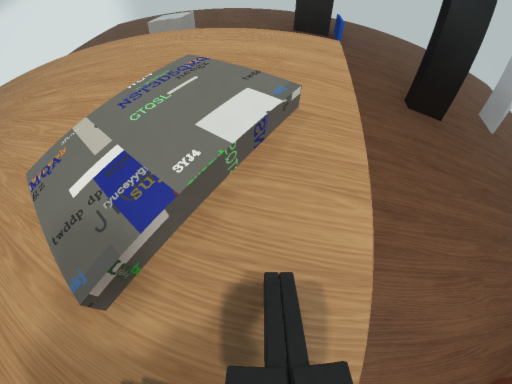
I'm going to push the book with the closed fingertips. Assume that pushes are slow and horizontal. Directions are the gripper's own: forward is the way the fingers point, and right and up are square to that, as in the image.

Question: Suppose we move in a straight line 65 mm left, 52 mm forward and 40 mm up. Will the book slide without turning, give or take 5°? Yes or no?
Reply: Yes
